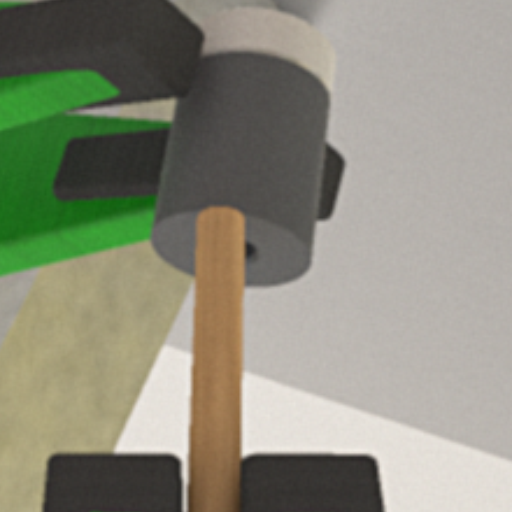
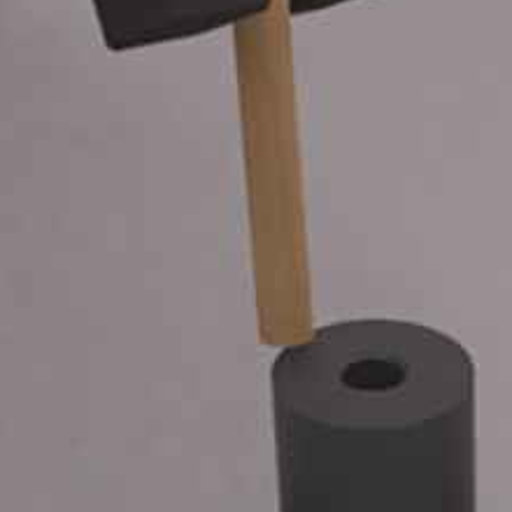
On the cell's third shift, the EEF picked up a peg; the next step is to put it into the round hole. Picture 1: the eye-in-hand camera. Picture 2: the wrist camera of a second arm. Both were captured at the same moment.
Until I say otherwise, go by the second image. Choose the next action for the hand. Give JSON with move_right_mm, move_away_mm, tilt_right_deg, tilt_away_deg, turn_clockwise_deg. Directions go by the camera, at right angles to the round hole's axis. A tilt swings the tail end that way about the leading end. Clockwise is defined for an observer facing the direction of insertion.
{"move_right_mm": 6.6, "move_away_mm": -4.1, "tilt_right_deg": 1, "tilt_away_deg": -10, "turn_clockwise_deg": 0}

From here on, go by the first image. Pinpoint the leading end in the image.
(220, 220)

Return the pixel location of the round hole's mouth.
(230, 250)

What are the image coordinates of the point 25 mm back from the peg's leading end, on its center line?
(214, 474)

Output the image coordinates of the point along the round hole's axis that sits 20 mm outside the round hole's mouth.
(199, 449)

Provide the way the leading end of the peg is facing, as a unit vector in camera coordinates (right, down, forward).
[0.08, -0.75, 0.66]

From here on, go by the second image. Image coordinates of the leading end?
(286, 336)

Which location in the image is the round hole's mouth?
(371, 370)

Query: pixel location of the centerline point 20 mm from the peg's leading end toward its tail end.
(266, 92)

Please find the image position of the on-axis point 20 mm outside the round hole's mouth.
(362, 132)

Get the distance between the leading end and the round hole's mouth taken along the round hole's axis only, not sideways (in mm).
1 mm

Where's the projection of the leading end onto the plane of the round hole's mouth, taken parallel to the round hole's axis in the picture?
(287, 346)

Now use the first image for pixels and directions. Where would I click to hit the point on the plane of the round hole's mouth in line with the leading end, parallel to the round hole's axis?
(222, 212)
